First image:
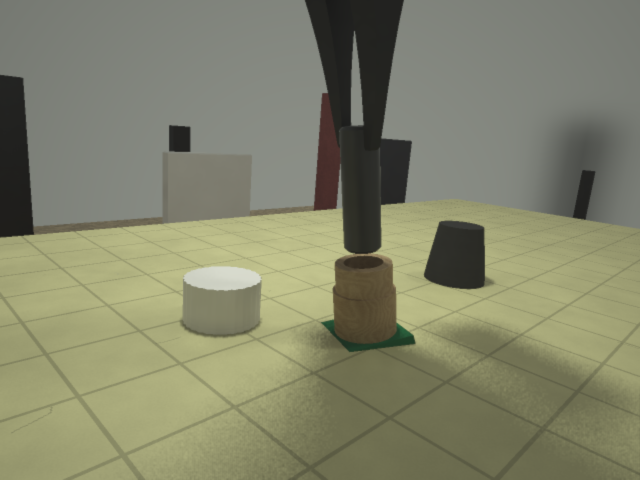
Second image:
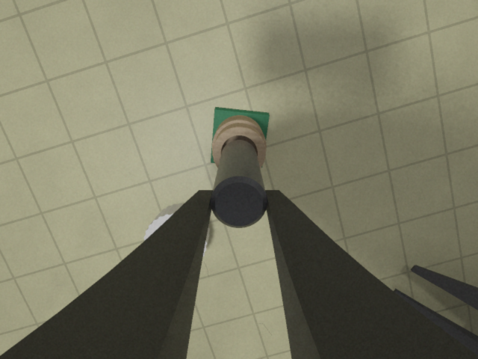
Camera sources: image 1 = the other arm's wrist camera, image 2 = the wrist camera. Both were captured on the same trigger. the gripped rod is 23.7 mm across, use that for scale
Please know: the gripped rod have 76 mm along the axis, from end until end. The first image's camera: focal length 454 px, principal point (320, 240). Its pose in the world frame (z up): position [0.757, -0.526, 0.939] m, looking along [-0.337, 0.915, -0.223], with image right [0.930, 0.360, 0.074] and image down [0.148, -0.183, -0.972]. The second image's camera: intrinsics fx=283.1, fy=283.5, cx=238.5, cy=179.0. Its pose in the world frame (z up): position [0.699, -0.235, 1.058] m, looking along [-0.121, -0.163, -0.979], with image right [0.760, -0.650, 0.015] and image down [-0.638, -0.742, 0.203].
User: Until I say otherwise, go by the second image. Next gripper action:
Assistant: It's lined up and straight, so slide it straight in.

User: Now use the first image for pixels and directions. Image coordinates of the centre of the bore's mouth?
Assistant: (363, 262)

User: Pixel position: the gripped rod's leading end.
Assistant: (362, 249)

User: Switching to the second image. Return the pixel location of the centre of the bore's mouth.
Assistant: (239, 153)

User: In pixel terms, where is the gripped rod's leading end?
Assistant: (238, 156)

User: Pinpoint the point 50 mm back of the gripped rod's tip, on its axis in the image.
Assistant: (238, 183)

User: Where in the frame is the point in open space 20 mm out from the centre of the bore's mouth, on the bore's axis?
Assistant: (239, 161)

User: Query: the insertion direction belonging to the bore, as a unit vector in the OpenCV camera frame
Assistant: [0.00, -0.34, 0.94]

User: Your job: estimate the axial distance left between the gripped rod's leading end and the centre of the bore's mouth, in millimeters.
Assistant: 8.4 mm

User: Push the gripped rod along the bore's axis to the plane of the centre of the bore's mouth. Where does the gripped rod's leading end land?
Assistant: (238, 153)

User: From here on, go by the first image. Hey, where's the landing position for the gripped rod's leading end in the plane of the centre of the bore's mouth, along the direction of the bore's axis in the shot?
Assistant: (363, 261)
